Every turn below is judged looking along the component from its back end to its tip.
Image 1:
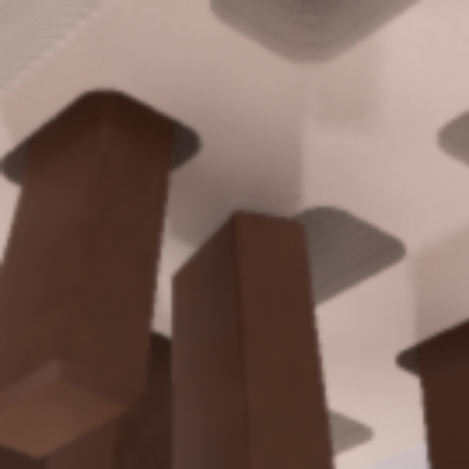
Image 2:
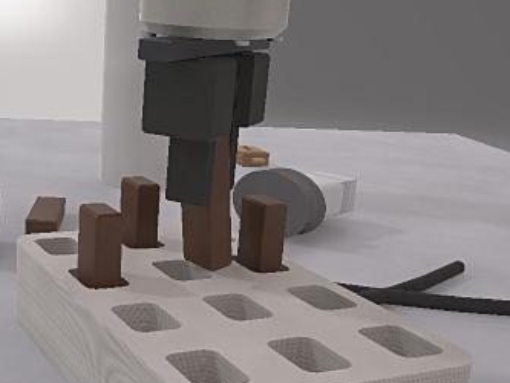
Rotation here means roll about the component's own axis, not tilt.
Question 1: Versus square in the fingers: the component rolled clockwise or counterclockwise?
Clockwise
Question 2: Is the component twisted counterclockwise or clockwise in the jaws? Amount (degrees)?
Clockwise, 29°
